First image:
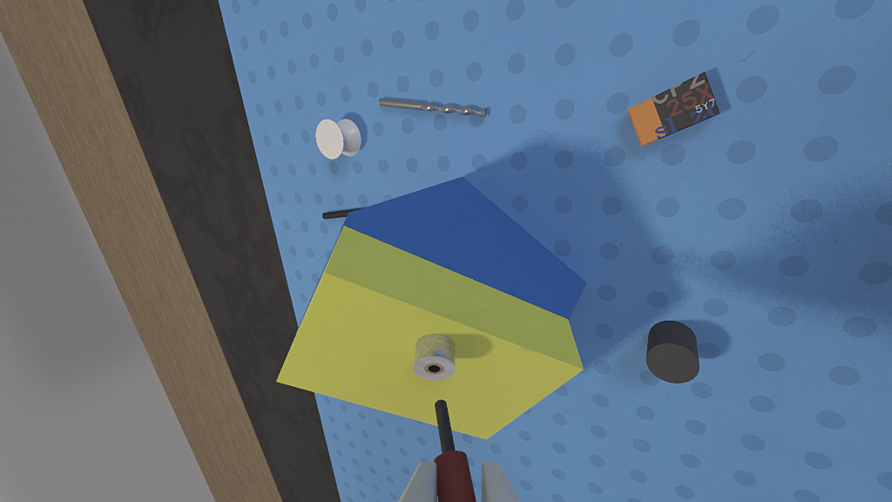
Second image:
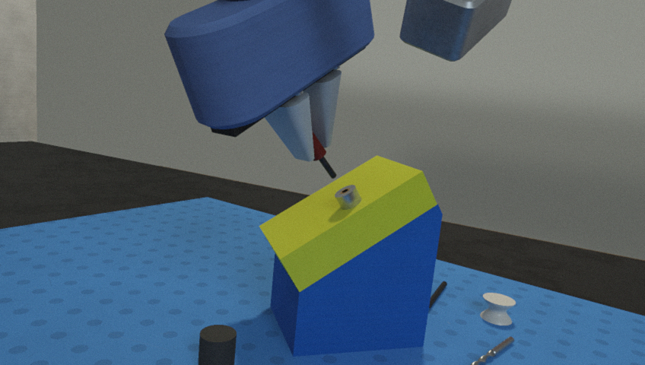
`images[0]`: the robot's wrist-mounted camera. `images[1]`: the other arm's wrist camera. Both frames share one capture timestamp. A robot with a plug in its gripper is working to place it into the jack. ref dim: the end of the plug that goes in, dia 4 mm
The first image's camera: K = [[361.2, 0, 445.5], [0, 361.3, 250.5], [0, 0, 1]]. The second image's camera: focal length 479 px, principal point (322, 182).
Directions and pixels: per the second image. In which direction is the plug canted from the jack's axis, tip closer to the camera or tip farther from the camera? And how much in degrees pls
9° farther
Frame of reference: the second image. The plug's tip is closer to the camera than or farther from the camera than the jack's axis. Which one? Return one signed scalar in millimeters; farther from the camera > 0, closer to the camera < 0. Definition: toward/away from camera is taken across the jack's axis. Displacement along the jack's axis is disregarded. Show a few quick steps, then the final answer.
The second image: tip at (334, 177), jack at (345, 191)
The first image: tip at (440, 402), jack at (434, 368)
Let g be the gap along the axis, d the offset away from the second image's camera, and s the offset to the right in the second image
s ≈ -1.9 mm
In the second image it looks 10.9 mm out along the axis: 0.94 g + 0.35 d = 10.9
In the first image it looks 2.5 mm across the axis (right is positive): -0.61 d - 0.79 s = 2.5
Solving: g = 12.2 mm, d = -1.6 mm
=> -1.6
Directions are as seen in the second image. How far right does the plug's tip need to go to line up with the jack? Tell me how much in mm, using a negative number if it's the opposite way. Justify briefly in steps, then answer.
Tip at (334, 177), jack at (345, 191)
Gap along the axis ≈ 12.3 mm
Pushed straight in, it lands at (342, 193)
Its miss has a component of 3.0 px left
Scale that way ≈ 1.56 px/mm
Offset = 3.0 / 1.56 = 1.9 mm
=> 1.9
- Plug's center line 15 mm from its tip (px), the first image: (448, 448)
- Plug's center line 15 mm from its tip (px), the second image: (322, 159)
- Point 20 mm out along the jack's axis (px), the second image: (331, 164)
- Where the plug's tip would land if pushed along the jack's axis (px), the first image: (441, 368)
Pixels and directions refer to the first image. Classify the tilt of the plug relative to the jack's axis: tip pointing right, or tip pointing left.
Left
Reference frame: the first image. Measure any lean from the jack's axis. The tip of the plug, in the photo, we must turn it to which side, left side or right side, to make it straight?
right
